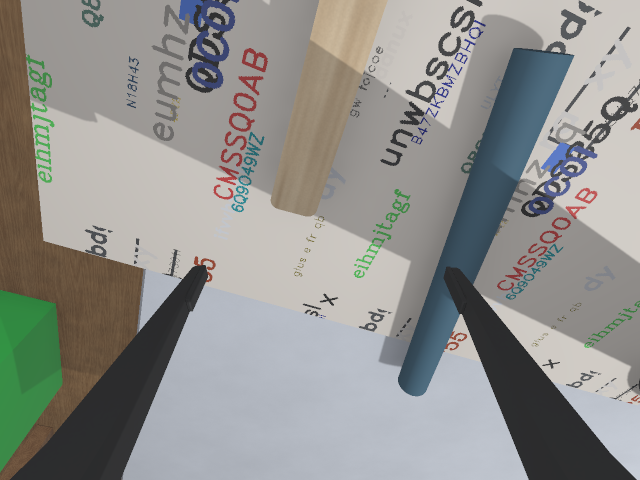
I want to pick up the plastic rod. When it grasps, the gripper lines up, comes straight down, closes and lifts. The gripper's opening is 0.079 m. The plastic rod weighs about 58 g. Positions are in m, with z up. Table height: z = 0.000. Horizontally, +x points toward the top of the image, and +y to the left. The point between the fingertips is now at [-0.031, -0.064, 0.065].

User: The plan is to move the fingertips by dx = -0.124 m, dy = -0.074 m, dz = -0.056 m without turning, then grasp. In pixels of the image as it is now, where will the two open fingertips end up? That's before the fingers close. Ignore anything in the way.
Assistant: [375, 363] and [494, 365]

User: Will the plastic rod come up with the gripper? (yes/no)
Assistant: yes
